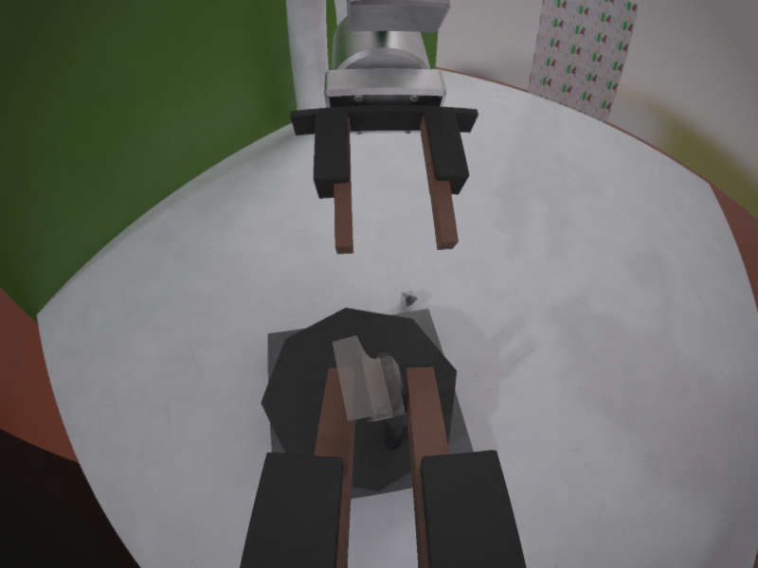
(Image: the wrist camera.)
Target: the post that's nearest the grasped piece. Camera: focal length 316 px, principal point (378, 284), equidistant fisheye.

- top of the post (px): (396, 413)
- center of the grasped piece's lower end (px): (385, 392)
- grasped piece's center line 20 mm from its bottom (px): (373, 387)
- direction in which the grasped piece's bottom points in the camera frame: [0.20, 0.40, 0.89]
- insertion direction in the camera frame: [0.01, 0.63, 0.78]
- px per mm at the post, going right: 2.2
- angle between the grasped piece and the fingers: 54 degrees
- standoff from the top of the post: 32 mm
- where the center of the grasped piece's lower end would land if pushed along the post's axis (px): (384, 414)
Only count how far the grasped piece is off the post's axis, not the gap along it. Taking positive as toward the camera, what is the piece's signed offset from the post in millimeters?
+1 mm
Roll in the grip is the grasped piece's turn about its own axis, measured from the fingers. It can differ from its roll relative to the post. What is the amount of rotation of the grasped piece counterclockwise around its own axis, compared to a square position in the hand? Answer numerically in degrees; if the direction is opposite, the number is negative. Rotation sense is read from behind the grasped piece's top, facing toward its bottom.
12
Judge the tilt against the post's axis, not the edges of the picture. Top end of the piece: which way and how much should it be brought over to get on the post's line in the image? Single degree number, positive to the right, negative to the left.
9°
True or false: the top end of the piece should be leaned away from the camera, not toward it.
True
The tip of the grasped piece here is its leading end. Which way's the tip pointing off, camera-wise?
Away from the camera.
